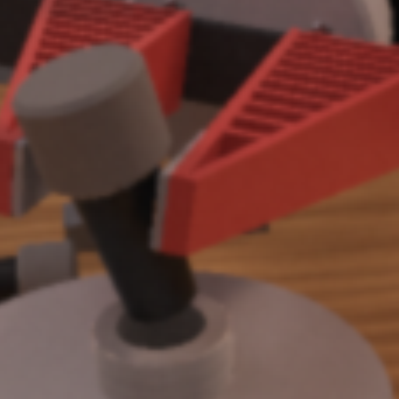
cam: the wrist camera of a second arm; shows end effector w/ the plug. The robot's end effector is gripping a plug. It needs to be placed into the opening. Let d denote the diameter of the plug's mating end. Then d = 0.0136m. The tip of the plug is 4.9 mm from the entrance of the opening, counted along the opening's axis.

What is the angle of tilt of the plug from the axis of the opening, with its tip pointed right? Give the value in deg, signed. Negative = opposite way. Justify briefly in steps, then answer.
Tip at (160, 297)
30 mm back along its center line: (97, 133)
If it were straight, that would be at (145, 116)
The difference has a component of 49.3 px left
At about 7.11 px/mm, that's 49.3 / 7.11 = 6.9 mm
Its back end leans asin(6.9 / 30) = 13° that way, so its tip points right
Final answer: 13
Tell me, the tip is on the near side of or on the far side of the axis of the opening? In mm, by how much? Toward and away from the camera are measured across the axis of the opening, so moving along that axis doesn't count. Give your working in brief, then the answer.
Tip at (160, 297), opening at (160, 324)
Gap along the axis ≈ 4.9 mm
Pushed straight in, it lands at (163, 324)
Its miss has a component of 0.6 px to the near side
Scale that way ≈ 3.37 px/mm
Offset = 0.6 / 3.37 = 0.2 mm
Final answer: Near side, 0.2 mm
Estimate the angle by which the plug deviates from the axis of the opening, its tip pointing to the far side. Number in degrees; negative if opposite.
5
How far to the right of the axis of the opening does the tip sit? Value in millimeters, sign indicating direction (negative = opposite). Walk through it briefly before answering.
Tip at (160, 297), opening at (160, 324)
Gap along the axis ≈ 4.9 mm
Pushed straight in, it lands at (163, 324)
Its miss has a component of 2.1 px right
Scale that way ≈ 6.28 px/mm
Offset = 2.1 / 6.28 = 0.3 mm
Final answer: 0.3
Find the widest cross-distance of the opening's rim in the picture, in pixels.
91 px
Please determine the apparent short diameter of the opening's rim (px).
49 px
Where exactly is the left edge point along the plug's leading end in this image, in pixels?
(124, 307)
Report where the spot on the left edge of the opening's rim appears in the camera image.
(115, 327)
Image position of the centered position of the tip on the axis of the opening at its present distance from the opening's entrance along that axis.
(158, 297)
